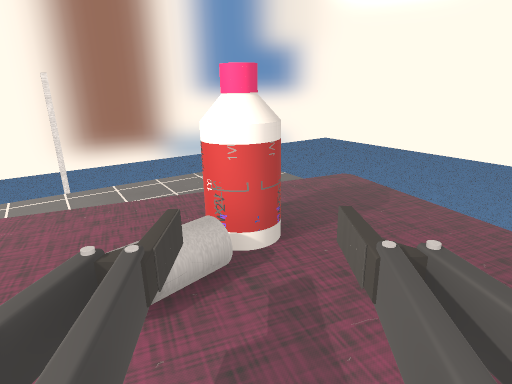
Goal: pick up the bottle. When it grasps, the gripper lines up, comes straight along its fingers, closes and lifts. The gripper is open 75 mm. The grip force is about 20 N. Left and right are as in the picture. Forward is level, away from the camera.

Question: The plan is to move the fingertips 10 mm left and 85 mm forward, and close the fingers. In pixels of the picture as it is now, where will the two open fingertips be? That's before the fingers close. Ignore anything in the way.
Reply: (193, 180) and (296, 178)

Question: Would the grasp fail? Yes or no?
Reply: Yes
